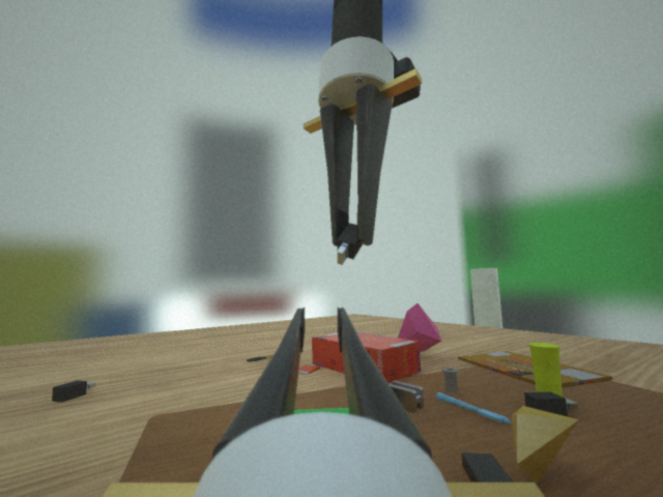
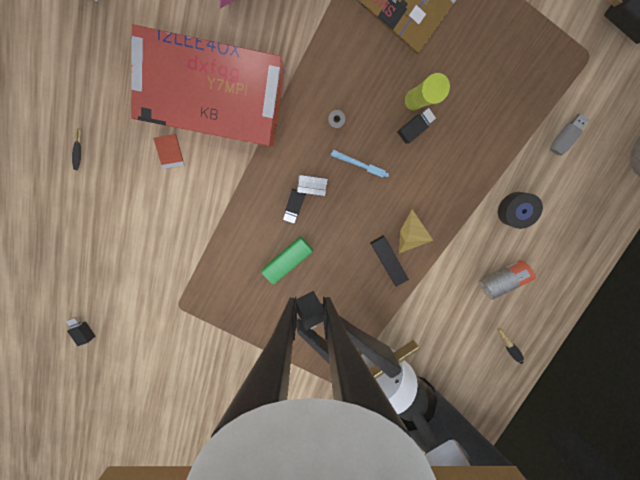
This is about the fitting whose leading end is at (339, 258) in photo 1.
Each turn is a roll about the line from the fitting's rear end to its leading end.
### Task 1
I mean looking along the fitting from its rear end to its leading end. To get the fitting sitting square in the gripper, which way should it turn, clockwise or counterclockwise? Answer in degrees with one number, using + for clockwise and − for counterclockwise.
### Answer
+27

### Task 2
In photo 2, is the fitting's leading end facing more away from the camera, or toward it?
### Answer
Away

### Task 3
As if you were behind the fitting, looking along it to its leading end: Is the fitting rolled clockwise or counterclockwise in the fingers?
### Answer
Counterclockwise
